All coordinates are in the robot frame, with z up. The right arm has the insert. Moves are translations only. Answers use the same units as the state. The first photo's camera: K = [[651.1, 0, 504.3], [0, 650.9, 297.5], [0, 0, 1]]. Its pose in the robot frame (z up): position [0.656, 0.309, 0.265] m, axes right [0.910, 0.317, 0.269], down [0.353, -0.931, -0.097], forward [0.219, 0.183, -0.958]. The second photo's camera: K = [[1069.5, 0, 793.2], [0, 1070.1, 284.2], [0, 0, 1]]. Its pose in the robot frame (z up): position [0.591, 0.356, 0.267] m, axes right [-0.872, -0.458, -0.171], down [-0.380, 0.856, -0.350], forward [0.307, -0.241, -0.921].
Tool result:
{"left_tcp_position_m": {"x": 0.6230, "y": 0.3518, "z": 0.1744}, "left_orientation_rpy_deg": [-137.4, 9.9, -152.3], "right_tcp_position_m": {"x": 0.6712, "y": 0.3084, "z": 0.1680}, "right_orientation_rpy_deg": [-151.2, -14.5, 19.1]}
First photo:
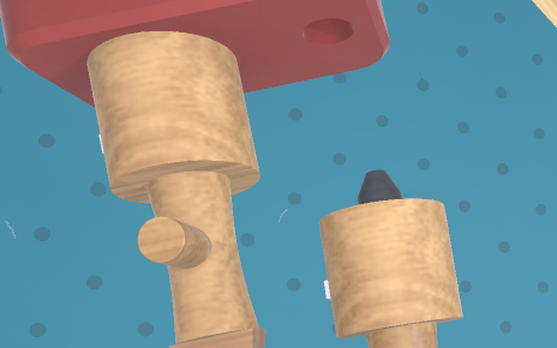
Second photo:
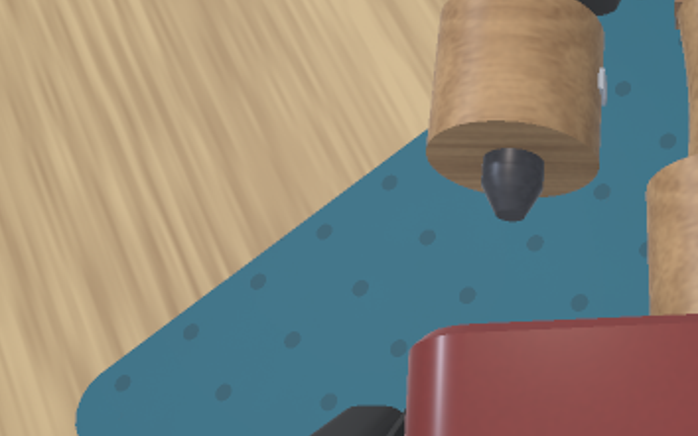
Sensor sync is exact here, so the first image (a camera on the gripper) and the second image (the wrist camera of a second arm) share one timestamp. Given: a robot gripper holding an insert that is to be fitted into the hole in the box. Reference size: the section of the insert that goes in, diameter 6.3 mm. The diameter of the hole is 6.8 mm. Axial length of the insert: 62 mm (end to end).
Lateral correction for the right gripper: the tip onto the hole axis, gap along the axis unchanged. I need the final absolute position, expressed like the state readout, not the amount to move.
{"x": 0.6684, "y": 0.3069, "z": 0.1750}

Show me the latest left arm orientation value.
[-137.4, 9.9, -152.3]
